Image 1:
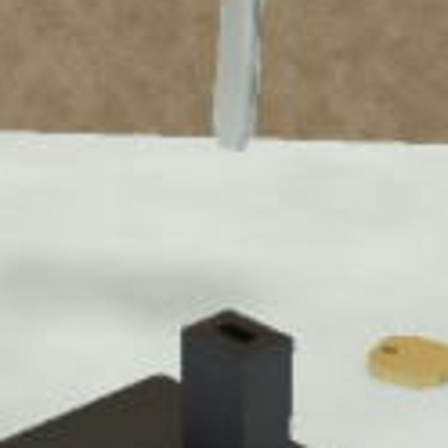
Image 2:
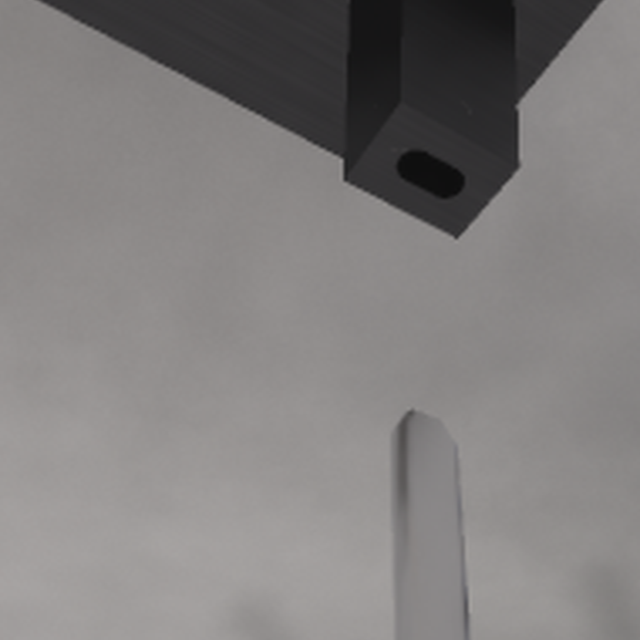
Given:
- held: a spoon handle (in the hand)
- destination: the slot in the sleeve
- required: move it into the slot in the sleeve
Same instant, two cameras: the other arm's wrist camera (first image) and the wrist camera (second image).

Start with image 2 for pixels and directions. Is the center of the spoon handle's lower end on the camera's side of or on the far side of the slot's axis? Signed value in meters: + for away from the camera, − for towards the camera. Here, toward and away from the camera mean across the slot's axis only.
0.001
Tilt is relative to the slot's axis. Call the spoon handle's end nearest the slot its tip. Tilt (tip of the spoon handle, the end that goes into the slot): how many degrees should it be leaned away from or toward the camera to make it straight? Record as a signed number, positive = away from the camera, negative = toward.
-11°
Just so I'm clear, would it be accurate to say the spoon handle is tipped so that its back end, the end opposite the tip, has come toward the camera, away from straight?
Yes
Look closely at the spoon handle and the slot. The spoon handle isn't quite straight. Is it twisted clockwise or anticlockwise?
anticlockwise
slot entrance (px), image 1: (236, 332)
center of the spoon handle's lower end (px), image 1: (231, 149)
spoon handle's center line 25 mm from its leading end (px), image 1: (242, 8)
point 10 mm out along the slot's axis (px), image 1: (237, 286)
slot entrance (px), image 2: (430, 174)
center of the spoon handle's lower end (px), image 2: (422, 421)
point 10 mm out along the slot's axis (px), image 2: (430, 233)
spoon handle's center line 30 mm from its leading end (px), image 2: (431, 612)
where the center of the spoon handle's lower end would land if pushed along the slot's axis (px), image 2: (423, 182)
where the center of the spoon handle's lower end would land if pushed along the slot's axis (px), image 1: (230, 335)
